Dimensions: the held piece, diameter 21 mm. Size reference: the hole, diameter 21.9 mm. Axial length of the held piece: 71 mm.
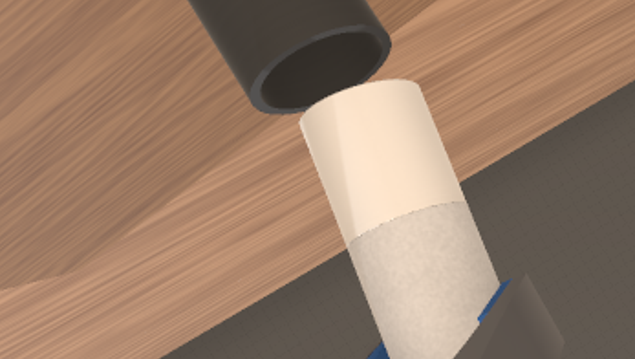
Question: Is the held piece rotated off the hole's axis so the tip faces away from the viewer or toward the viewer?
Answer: toward

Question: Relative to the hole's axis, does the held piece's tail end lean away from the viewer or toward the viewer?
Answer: away

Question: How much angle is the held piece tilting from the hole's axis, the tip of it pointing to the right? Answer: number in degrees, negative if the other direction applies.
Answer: 10.1

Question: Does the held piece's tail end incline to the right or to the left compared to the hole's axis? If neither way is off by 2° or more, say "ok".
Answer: left

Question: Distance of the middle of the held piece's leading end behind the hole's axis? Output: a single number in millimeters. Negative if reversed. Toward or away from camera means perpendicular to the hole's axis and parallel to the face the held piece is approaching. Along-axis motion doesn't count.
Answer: 3.2

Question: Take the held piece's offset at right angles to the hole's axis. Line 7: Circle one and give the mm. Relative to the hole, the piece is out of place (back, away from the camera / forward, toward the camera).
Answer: Back, away from the camera, 3.2 mm

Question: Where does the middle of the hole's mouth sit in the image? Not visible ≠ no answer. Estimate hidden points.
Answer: x=323, y=71

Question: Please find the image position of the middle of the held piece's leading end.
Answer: x=360, y=104

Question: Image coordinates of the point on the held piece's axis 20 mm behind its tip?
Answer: x=401, y=207

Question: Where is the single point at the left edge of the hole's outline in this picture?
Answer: x=263, y=101

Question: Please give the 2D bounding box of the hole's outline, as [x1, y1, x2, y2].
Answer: [260, 31, 382, 109]

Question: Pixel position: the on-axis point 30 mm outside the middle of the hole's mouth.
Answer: x=413, y=211

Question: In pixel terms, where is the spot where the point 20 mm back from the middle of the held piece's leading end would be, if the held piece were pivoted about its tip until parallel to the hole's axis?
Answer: x=419, y=196

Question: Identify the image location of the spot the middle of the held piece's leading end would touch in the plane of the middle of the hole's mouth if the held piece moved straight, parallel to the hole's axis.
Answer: x=339, y=72
